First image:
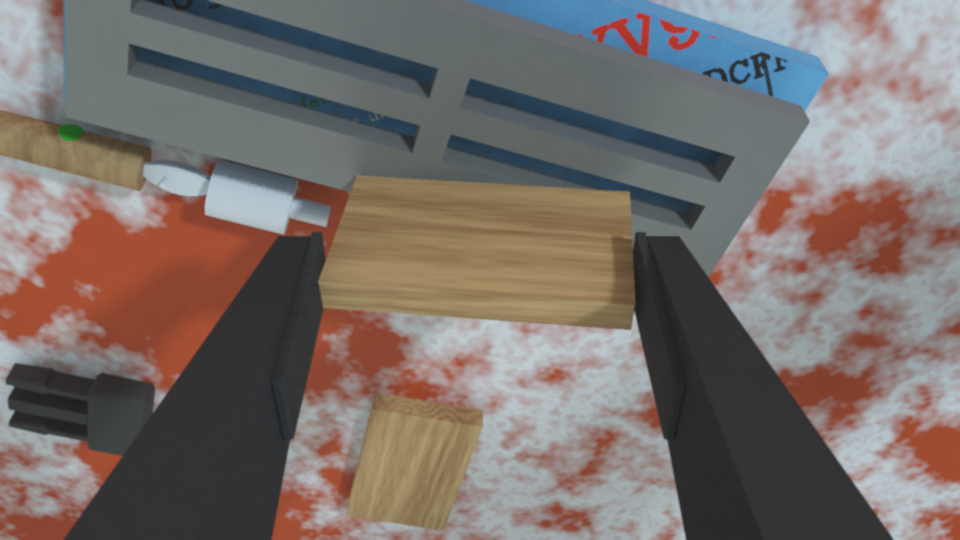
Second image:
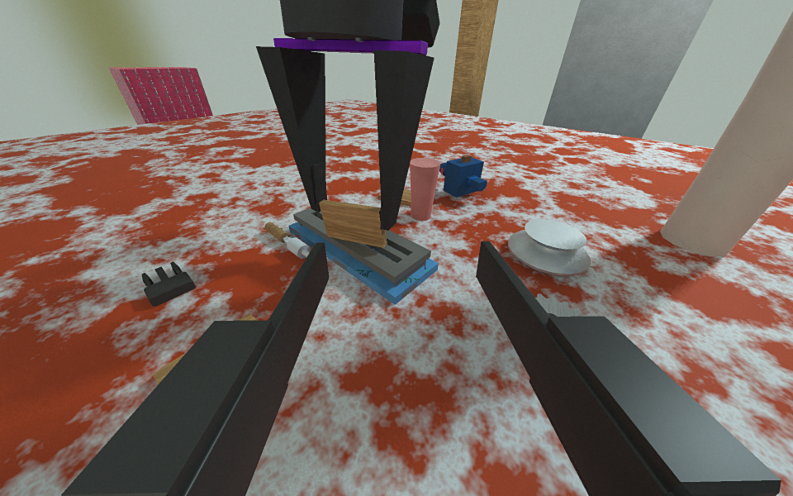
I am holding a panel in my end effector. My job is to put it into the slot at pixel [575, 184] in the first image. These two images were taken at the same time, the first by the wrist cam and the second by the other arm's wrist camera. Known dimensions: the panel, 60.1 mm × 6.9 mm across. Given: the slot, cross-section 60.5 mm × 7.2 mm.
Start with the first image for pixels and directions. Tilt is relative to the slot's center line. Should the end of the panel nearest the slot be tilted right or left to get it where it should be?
left

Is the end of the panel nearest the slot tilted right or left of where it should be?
right

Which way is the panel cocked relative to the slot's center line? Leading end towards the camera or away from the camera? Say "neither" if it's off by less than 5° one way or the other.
neither

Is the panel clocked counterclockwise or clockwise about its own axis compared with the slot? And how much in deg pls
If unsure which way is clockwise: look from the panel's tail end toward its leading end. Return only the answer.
Counterclockwise, 18°

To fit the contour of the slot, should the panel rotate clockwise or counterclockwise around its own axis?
Clockwise

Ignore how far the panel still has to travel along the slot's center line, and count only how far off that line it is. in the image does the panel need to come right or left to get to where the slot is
right

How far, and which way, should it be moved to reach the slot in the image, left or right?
18.9 mm right
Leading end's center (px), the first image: [491, 195]
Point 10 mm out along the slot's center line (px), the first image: [579, 210]
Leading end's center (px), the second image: [356, 240]
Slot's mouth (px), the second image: [375, 247]
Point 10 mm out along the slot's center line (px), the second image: [374, 237]
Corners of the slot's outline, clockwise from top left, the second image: [350, 236], [356, 233], [402, 259], [397, 263]
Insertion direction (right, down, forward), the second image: [-0.01, 0.81, 0.58]
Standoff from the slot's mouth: 2.8 mm
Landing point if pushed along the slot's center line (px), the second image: [356, 242]
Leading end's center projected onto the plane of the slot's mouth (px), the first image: [491, 188]
